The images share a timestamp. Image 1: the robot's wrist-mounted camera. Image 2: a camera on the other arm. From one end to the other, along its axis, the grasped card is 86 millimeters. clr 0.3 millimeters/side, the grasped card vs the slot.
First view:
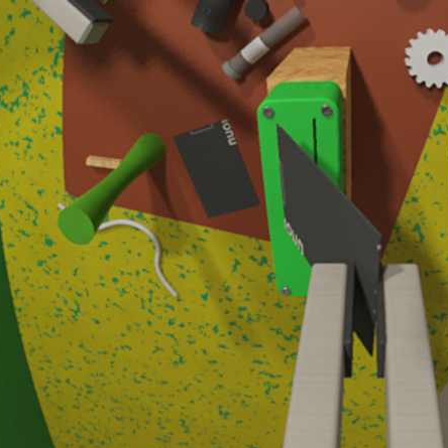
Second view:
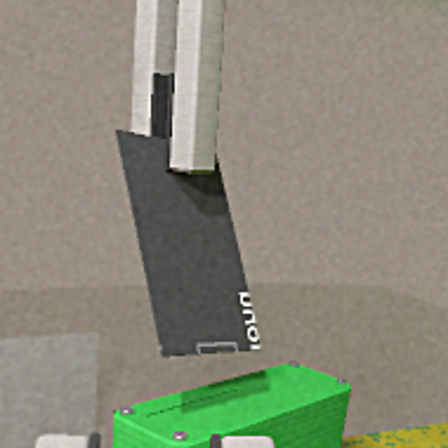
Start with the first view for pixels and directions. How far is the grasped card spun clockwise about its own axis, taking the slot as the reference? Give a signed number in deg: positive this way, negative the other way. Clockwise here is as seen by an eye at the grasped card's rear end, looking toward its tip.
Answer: -0.3

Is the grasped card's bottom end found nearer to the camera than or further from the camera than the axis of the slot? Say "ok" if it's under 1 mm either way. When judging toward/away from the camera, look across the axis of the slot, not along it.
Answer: nearer

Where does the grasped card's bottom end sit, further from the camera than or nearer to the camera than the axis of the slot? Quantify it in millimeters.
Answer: nearer, 2.8 mm

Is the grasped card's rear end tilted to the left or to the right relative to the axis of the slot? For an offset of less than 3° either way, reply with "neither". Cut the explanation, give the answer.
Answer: right

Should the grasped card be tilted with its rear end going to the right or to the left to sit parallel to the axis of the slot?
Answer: left

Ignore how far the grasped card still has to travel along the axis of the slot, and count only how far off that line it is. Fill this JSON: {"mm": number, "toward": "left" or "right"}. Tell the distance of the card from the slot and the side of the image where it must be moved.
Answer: {"mm": 14.8, "toward": "right"}

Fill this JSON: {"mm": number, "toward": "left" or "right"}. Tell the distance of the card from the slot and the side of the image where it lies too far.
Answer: {"mm": 14.8, "toward": "left"}
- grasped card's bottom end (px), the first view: (281, 178)
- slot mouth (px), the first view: (316, 170)
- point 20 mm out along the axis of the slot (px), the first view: (312, 188)
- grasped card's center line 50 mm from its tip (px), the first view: (327, 240)
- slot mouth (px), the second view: (196, 400)
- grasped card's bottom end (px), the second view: (215, 353)
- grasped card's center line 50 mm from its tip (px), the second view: (187, 224)
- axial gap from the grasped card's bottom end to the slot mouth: 24.7 mm
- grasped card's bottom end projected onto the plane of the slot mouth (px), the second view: (208, 415)
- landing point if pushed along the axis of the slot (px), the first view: (289, 157)
